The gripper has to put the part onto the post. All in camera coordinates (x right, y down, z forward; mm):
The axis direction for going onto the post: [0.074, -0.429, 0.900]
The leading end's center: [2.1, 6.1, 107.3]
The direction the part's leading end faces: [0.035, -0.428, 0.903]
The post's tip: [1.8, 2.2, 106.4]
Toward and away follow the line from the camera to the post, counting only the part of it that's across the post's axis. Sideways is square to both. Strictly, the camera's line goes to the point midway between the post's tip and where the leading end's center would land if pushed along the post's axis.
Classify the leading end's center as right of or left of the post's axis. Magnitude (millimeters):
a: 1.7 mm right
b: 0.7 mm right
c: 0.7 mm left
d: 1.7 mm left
b
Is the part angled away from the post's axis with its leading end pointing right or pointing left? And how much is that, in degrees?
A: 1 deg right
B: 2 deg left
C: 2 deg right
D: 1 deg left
B
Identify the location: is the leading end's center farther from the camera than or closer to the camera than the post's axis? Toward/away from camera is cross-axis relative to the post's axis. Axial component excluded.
farther
